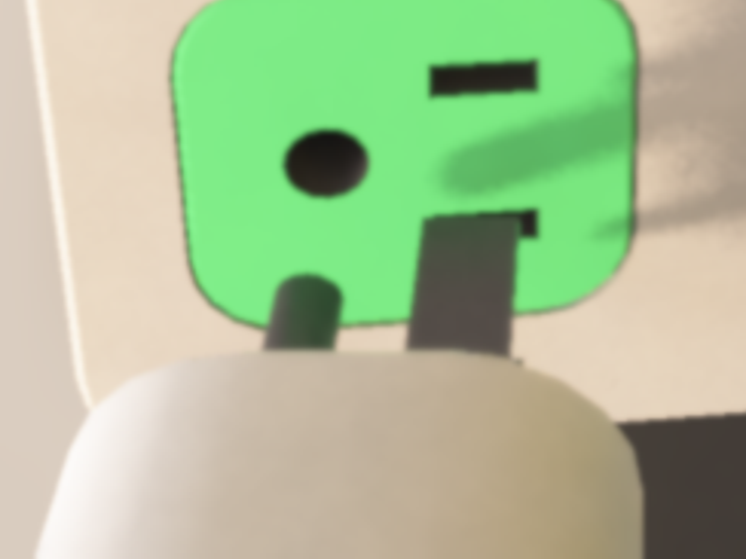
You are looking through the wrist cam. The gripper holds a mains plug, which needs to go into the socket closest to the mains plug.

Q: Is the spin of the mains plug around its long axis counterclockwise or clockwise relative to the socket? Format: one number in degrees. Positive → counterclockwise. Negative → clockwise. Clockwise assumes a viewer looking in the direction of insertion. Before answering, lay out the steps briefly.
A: Across its tip, its midline runs from (275, 293) to (520, 293)
Matched to the socket, that would run from (275, 292) to (520, 295)
So it's rolled about 1° counterclockwise
Answer: 1

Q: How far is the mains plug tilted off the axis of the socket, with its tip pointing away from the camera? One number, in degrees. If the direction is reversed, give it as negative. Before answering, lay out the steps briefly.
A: Tip at (398, 293)
10 mm back along its center line: (380, 418)
If it were straight, that would be at (397, 409)
The difference has a component of 8.5 px away from the camera
At about 12.43 px/mm, that's 8.5 / 12.43 = 0.7 mm
Its rear end leans asin(0.7 / 10) = 4° that way, so its tip points towards the camera
Answer: -4

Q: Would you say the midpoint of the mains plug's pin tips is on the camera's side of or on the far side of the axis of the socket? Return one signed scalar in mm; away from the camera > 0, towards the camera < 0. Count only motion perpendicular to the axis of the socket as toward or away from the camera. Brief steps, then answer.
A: Tip at (398, 293), socket at (411, 158)
Gap along the axis ≈ 7.6 mm
Pushed straight in, it lands at (398, 216)
Its miss has a component of 57.8 px away from the camera
Scale that way ≈ 11.56 px/mm
Offset = 57.8 / 11.56 = 5.0 mm
Answer: 5.0

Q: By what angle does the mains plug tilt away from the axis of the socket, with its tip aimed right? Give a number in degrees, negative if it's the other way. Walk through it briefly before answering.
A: Tip at (398, 293)
10 mm back along its center line: (380, 418)
If it were straight, that would be at (397, 409)
The difference has a component of 17.8 px left
At about 16.41 px/mm, that's 17.8 / 16.41 = 1.1 mm
Its rear end leans asin(1.1 / 10) = 6° that way, so its tip points right
Answer: 6
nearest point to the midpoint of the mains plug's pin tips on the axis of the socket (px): (412, 232)
